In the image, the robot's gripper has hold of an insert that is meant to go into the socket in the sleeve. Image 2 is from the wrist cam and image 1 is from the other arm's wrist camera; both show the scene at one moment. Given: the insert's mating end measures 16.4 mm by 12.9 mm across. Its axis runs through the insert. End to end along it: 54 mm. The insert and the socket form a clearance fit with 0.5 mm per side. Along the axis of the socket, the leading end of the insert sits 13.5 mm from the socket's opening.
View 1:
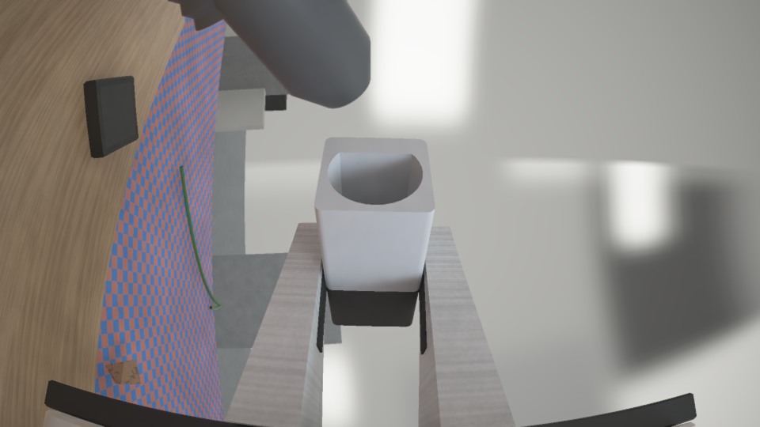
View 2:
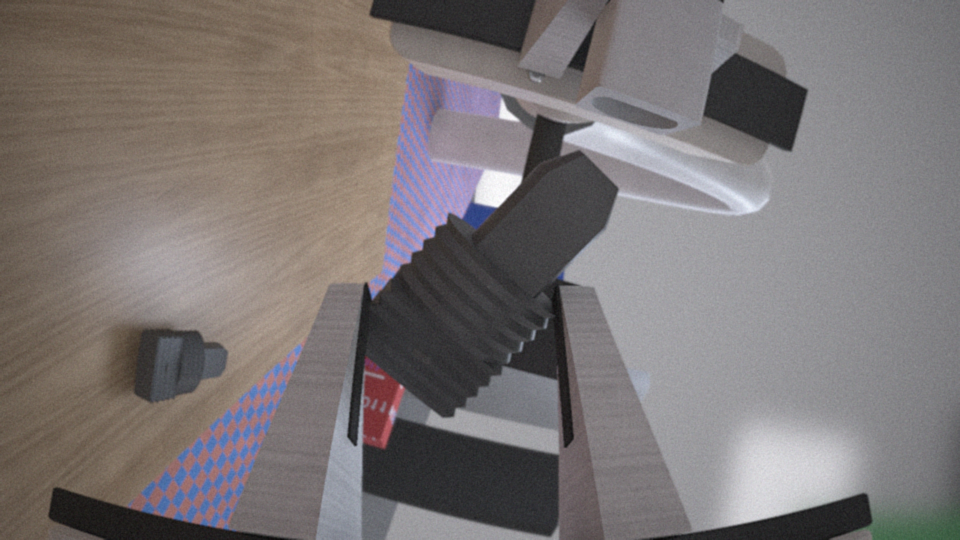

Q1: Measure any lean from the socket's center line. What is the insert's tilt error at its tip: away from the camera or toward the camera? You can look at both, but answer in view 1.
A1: The tip is off by 10° away from the camera.
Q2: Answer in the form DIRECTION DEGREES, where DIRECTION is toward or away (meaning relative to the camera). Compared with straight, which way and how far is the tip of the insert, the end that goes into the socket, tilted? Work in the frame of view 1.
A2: away 10
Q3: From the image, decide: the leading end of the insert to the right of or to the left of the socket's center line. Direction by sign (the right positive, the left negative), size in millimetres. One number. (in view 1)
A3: -5.2
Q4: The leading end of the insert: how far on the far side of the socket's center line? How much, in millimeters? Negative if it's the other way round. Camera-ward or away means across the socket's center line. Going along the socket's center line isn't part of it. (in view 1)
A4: 6.9
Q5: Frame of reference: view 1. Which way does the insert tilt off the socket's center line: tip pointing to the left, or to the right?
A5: right
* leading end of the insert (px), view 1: [345, 87]
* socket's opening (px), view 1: [375, 170]
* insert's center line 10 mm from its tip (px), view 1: [315, 46]
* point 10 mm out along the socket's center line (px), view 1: [376, 125]
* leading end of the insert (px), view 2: [599, 169]
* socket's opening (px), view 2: [634, 113]
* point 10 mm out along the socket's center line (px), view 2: [621, 162]
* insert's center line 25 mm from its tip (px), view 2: [501, 268]
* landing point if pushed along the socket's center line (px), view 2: [617, 97]
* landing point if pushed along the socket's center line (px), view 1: [347, 147]
